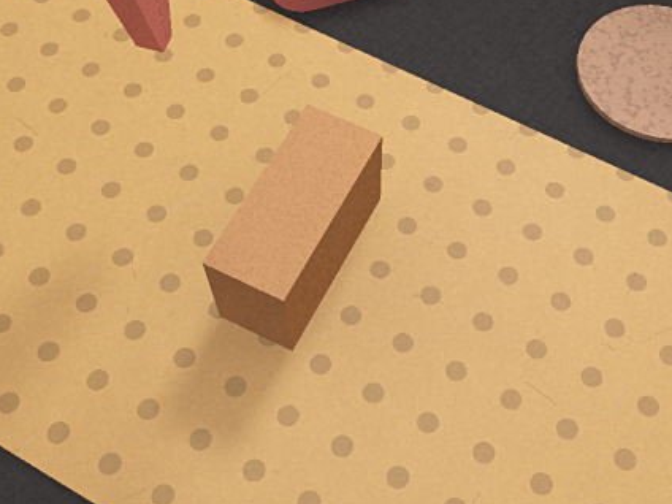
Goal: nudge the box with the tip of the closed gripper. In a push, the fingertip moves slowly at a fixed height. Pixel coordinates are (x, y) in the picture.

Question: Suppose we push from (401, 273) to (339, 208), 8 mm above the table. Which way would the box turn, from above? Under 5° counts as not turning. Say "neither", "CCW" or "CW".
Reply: CCW
